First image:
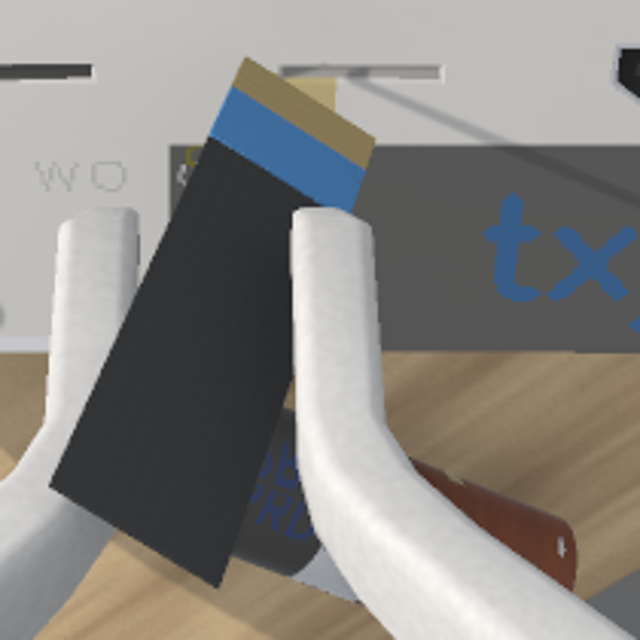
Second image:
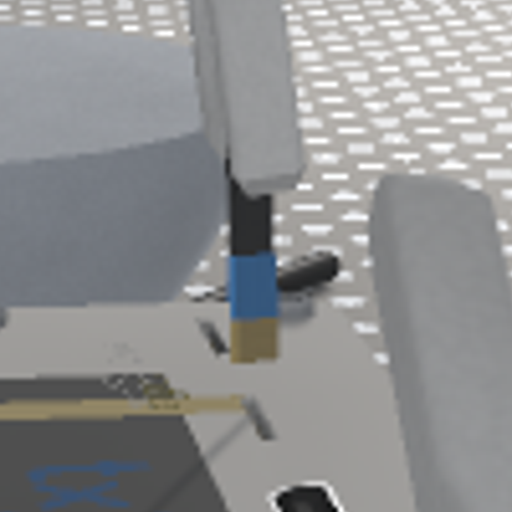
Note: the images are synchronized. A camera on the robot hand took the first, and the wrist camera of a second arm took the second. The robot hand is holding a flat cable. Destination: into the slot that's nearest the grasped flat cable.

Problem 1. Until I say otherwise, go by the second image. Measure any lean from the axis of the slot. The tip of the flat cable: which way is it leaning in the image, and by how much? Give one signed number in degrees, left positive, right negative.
-2°

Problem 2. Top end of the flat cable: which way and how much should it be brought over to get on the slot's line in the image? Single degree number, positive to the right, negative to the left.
2°

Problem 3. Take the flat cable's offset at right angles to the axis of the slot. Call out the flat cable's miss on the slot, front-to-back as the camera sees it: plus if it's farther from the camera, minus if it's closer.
+4.2 mm

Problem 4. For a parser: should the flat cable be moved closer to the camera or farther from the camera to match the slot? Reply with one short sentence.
It should be moved closer to the camera.

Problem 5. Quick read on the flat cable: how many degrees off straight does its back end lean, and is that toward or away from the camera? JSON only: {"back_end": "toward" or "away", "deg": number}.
{"back_end": "away", "deg": 15}

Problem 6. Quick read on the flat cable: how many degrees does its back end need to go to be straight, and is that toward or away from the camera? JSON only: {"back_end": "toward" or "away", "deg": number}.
{"back_end": "toward", "deg": 15}
